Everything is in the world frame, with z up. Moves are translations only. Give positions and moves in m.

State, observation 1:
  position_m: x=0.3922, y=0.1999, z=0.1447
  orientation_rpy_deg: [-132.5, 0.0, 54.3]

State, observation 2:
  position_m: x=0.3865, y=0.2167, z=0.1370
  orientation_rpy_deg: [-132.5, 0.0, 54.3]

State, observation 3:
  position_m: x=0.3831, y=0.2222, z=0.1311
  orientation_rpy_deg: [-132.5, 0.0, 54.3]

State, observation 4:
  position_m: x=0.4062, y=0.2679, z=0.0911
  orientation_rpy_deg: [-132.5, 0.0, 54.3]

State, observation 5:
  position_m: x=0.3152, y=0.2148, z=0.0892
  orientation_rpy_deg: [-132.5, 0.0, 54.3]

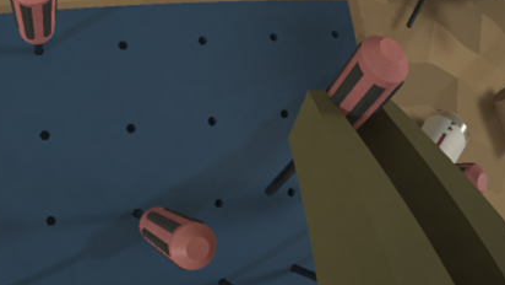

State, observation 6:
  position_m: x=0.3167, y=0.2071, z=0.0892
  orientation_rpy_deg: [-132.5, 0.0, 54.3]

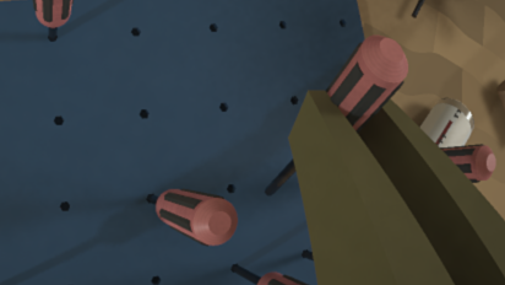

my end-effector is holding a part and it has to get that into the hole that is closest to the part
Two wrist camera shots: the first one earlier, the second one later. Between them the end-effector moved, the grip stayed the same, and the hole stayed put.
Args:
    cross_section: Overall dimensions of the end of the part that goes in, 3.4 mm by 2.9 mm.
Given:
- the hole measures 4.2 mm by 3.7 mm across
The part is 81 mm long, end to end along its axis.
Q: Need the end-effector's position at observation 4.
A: x=0.4062, y=0.2679, z=0.0911
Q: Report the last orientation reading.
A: [-132.5, 0.0, 54.3]
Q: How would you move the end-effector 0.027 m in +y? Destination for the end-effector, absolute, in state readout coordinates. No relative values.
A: x=0.3167, y=0.2341, z=0.0892
